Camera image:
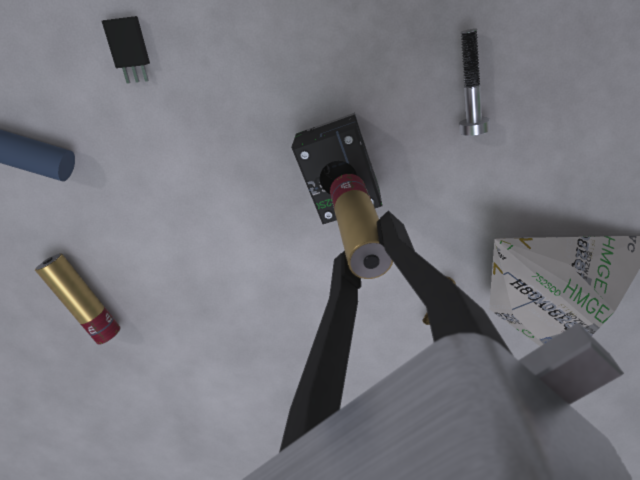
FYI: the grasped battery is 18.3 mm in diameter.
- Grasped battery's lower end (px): [347, 190]
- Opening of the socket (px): [338, 178]
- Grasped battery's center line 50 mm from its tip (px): [364, 240]
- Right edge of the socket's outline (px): [357, 178]
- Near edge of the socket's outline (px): [338, 160]
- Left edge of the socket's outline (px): [319, 178]
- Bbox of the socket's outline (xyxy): [319, 160, 357, 196]
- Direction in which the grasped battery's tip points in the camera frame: [-0.09, -0.52, 0.85]
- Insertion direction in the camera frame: [0.05, -0.48, 0.88]
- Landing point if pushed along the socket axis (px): [347, 186]
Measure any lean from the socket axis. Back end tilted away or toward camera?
away
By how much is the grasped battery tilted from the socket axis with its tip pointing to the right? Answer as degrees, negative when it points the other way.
-8
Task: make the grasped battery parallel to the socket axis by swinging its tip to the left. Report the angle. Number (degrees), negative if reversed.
-8
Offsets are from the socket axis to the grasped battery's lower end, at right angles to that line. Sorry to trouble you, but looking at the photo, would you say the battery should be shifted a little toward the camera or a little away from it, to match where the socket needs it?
toward
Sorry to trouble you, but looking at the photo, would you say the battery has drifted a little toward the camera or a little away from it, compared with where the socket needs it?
away
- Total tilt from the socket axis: 8°
